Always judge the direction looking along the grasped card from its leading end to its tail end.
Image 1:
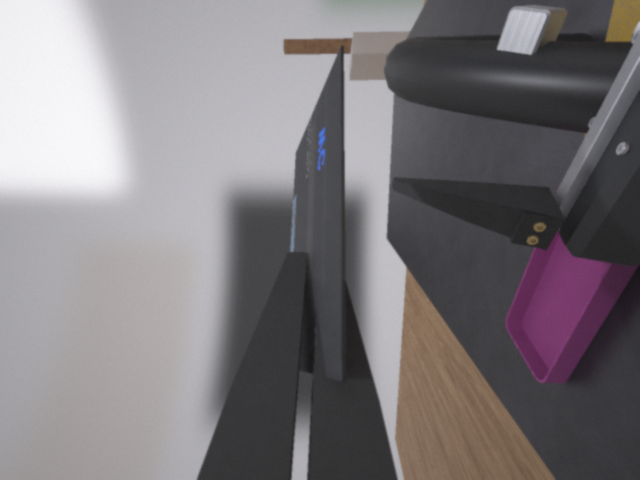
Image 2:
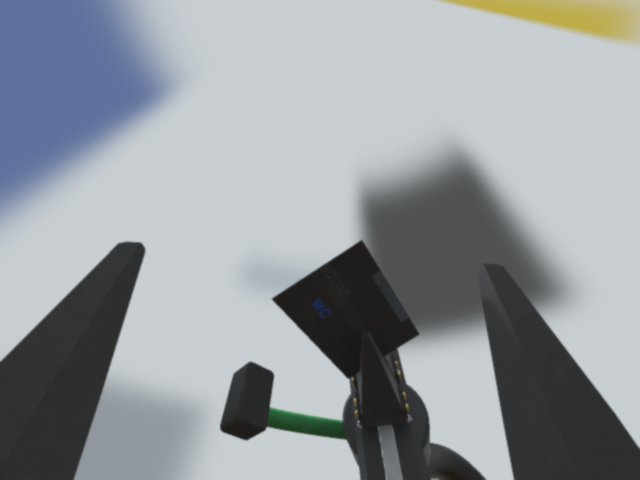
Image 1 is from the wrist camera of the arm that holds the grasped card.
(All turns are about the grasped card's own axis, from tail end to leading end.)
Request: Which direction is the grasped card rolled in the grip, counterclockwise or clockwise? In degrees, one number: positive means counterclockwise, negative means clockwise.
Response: 15
